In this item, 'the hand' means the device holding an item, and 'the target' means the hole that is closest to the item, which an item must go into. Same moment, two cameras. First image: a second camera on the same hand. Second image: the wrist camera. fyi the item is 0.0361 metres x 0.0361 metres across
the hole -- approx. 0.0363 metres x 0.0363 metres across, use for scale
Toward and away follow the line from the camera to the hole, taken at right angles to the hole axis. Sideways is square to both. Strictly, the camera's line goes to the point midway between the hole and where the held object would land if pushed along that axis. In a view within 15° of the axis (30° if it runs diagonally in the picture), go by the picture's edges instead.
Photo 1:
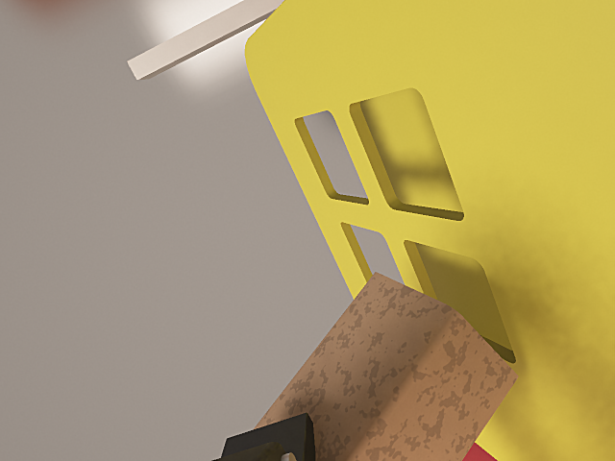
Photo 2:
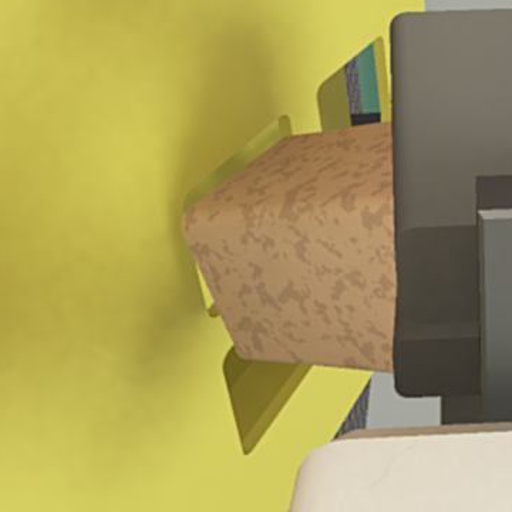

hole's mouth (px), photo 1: [454, 297]
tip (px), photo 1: [442, 321]
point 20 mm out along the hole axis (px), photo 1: [405, 333]
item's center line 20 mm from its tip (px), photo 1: [401, 377]
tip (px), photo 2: [269, 238]
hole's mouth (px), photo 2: [252, 211]
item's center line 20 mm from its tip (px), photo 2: [332, 236]
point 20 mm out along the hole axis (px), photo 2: [318, 232]
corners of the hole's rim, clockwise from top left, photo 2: [179, 198], [288, 109], [307, 220], [211, 324]
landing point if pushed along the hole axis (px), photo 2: [235, 227]
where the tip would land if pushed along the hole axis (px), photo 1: [467, 302]

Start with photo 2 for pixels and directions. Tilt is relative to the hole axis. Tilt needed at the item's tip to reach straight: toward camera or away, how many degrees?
Toward, 16°

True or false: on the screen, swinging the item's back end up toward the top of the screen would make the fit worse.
True

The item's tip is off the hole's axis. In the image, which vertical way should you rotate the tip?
Up

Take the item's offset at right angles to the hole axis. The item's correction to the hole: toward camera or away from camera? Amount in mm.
Away from camera, 3.6 mm.

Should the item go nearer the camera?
No

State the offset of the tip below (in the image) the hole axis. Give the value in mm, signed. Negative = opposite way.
4.5

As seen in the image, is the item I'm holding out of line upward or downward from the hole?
downward

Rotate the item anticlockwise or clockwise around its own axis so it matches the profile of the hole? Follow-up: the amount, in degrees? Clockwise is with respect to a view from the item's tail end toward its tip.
anticlockwise, 3°

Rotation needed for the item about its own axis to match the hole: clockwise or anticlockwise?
anticlockwise

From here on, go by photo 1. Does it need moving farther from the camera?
Yes.

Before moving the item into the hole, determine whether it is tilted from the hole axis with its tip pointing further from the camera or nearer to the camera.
nearer

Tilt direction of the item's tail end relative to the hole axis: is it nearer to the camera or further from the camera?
further
